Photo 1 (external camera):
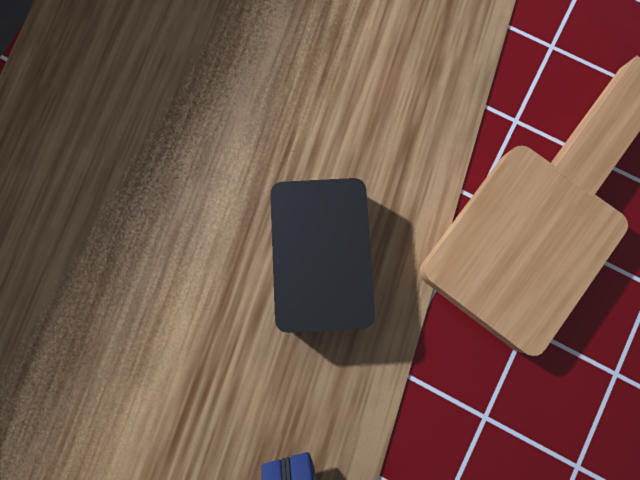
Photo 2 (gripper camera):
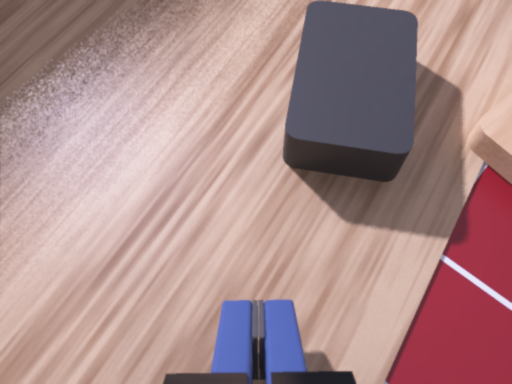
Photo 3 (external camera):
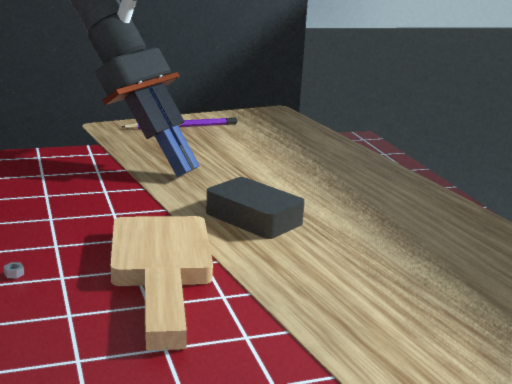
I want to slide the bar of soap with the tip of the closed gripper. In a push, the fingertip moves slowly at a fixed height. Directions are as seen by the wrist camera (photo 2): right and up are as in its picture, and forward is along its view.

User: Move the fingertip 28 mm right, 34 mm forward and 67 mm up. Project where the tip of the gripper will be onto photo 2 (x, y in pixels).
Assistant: (320, 143)

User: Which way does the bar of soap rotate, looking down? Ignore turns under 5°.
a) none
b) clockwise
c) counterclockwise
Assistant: a
